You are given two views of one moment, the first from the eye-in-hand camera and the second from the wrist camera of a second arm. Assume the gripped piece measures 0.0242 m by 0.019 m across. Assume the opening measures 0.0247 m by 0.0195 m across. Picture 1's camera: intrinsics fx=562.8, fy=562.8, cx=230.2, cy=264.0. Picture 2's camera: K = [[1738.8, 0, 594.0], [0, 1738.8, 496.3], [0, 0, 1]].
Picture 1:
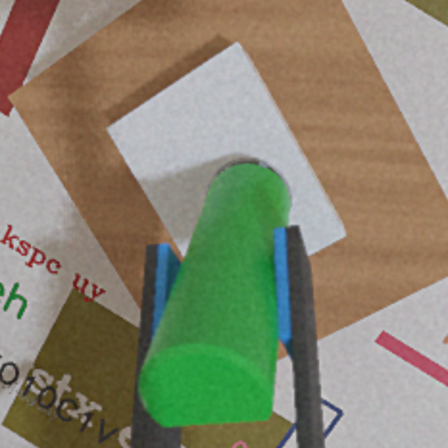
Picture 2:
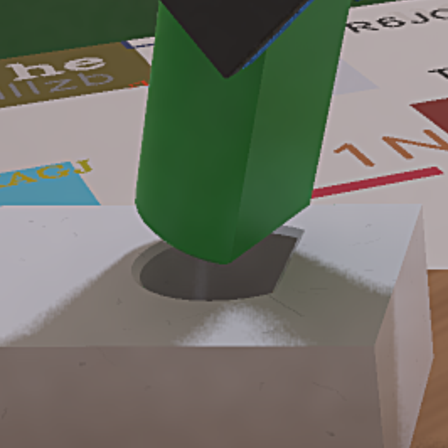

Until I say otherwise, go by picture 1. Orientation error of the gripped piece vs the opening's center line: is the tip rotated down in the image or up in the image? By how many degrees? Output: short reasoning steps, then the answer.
Tip at [249, 200]
50 mm back along its center line: [226, 301]
If it were straight, that would be at [219, 227]
The difference has a component of 76.2 px down in the image
At about 4.57 px/mm, that's 76.2 / 4.57 = 16.7 mm
Its rear end leans asin(16.7 / 50) = 20° that way, so its tip points up in the image
So: 20° up

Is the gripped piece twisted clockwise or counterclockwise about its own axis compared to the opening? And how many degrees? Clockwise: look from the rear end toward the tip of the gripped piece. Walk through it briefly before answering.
Across its tip, its midline runs from [213, 206] to [285, 195]
Matched to the opening, that would run from [218, 217] to [281, 183]
So it's rolled about 21° clockwise
So: 21° clockwise

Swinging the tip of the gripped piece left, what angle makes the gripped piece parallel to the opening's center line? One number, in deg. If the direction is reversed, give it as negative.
-1

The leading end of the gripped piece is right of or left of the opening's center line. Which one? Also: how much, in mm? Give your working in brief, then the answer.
Tip at [249, 200], opening at [248, 201]
Gap along the axis ≈ 5.5 mm
Pushed straight in, it lands at [251, 198]
Its miss has a component of 3.2 px right
Scale that way ≈ 3.28 px/mm
Offset = 3.2 / 3.28 = 1.0 mm
So: 1.0 mm right

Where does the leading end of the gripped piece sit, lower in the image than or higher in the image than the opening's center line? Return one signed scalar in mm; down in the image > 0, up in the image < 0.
-0.9
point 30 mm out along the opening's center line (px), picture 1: [233, 215]
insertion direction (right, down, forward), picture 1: [0.15, -0.22, 0.96]
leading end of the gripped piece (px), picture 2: [226, 218]
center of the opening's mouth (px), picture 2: [231, 260]
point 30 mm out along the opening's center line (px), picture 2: [201, 40]
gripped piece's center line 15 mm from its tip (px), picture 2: [242, 121]
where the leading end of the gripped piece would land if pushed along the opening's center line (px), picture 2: [231, 256]

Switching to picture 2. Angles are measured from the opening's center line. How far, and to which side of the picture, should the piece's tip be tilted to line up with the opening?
14° to the right
